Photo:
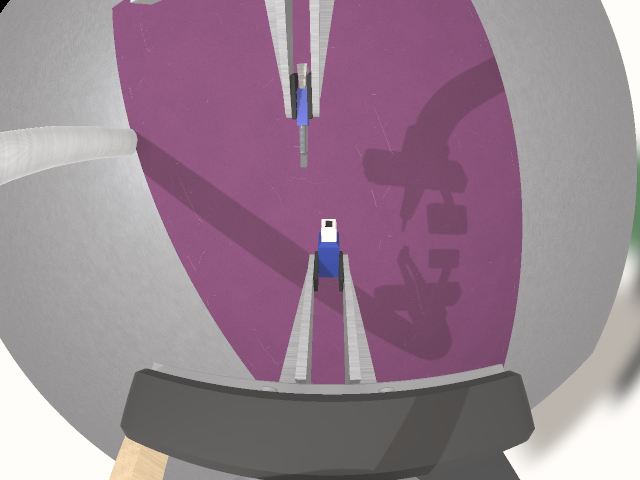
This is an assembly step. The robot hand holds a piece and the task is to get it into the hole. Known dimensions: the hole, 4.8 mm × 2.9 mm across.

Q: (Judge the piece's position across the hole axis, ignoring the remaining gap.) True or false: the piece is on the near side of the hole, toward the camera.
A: False
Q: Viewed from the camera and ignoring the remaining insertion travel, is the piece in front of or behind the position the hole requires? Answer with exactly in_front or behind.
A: behind
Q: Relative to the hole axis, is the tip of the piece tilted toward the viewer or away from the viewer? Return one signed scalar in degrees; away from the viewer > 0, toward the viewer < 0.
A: -11.4
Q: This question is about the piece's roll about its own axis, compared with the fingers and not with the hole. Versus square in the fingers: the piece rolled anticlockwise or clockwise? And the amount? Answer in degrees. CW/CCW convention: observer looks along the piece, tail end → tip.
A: Unclear from this view: probably between 35.0 deg clockwise and 10.0 deg anticlockwise. I'd look again from closer, or from another side.
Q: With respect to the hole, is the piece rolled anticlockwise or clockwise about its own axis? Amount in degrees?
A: Can't tell exactly from this view: probably between 24.0 deg clockwise and 21.0 deg anticlockwise. I'd look again from closer, or from another side.
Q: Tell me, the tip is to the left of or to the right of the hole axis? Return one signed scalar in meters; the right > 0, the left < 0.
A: -0.010
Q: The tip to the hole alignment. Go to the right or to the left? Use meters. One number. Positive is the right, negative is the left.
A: +0.010
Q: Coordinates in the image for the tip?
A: (304,166)
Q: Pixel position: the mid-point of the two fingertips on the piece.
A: (303,116)
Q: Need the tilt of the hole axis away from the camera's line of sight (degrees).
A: 56.5
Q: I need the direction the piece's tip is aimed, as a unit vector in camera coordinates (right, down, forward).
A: [0.00, 0.89, 0.46]
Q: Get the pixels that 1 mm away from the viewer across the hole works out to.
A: 1.2
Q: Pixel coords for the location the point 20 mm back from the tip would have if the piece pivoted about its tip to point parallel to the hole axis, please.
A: (302,119)
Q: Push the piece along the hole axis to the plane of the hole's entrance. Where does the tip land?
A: (306,218)
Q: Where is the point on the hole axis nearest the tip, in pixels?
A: (329,169)
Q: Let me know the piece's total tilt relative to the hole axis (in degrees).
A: 11.4
